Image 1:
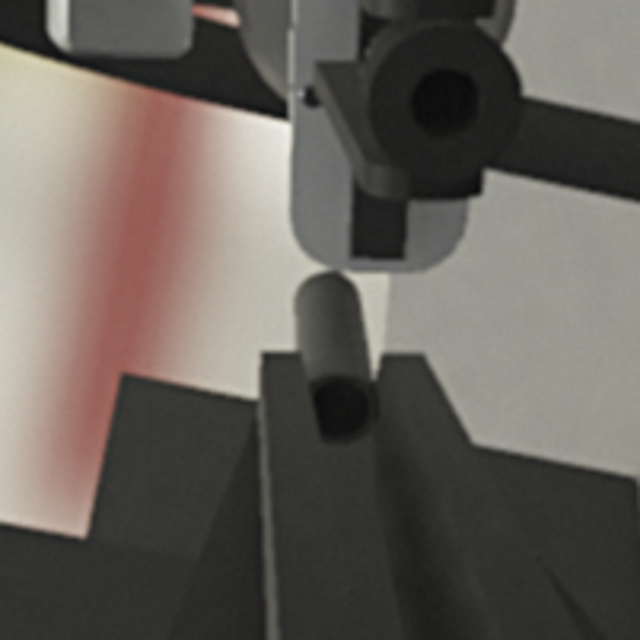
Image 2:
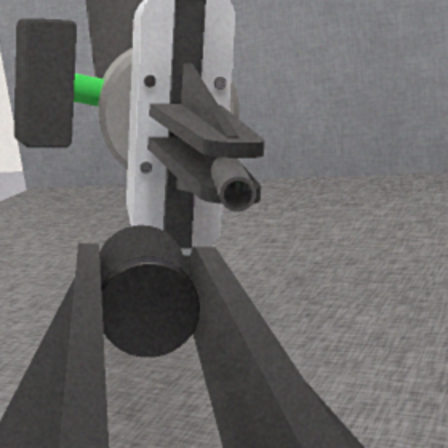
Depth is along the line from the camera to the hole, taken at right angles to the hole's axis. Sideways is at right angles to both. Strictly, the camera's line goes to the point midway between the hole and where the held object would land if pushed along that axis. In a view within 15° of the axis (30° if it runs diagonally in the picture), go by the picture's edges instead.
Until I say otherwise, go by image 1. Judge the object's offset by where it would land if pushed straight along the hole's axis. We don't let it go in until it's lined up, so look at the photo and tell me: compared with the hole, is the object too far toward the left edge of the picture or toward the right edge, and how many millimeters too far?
Toward the left edge, 14 mm

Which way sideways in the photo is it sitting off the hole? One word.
left

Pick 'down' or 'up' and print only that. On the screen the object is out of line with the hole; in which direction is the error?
down

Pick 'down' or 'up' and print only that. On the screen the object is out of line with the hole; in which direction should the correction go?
up

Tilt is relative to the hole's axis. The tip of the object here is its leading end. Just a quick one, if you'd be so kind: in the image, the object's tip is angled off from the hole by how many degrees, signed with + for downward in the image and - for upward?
-5°

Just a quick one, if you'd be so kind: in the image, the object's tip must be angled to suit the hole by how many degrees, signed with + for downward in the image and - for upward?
+5°
